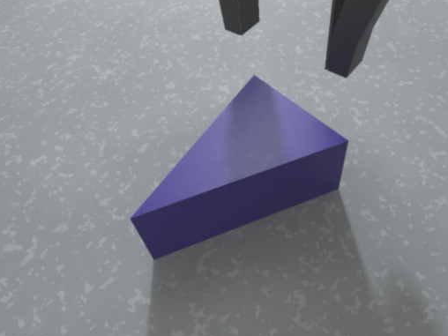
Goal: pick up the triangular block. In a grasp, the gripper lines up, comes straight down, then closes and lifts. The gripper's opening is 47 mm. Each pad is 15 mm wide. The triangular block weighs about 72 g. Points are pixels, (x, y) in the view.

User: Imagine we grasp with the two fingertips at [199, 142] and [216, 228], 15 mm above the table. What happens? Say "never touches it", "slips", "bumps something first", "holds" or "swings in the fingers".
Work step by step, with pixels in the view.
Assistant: Way in: clear.
The fingers overlap it by 19 mm from their tips.
Width at the pads: 33 mm
Once gripped, the pads press on it about 20° from head-on.
Weight: about 72 g
Center of mass: [251, 163], 22 mm horizontally from the middle of where it's gripped
The pads can hold that.
Answer: holds
